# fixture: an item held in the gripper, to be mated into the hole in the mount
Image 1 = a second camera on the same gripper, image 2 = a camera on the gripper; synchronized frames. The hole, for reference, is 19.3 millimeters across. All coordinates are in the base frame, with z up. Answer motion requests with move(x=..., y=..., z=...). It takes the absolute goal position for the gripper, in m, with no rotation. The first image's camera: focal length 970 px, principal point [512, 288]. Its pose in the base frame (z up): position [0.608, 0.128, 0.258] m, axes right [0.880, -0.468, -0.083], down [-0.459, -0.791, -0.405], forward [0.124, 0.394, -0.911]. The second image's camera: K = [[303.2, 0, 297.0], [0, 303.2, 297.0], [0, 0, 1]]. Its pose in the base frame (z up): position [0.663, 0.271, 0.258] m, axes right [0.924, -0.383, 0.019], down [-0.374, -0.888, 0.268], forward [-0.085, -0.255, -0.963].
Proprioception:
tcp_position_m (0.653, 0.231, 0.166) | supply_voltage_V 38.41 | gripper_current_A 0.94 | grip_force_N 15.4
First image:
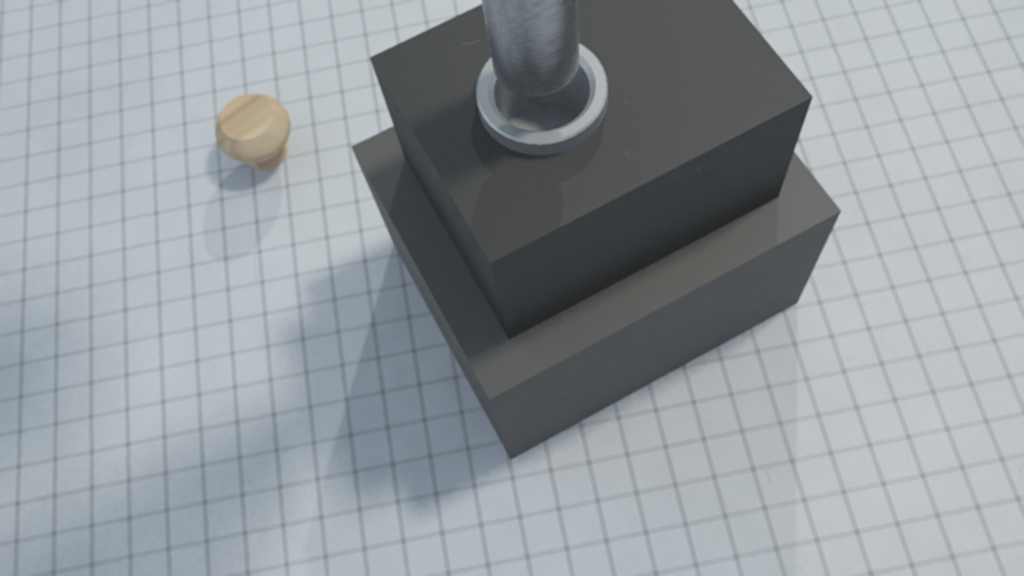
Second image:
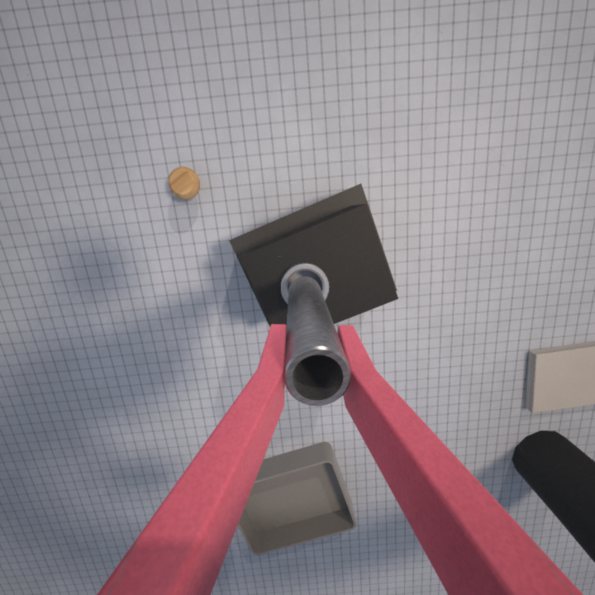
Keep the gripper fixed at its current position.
move(x=0.653, y=0.231, z=0.166)
